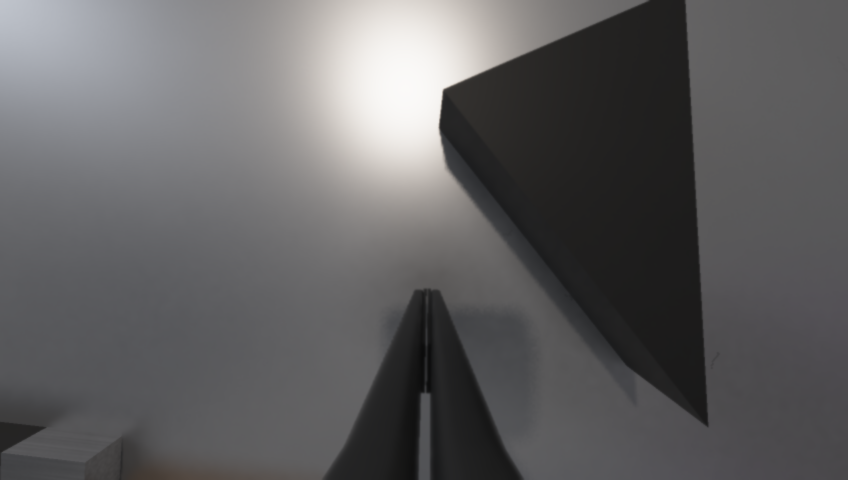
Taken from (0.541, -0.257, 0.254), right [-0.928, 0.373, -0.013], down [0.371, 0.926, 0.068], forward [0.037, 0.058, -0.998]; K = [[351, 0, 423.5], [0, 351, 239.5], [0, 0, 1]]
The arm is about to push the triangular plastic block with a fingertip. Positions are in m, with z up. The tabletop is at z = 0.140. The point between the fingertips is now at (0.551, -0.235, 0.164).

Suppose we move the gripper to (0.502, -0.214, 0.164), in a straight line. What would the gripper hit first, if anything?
The triangular plastic block
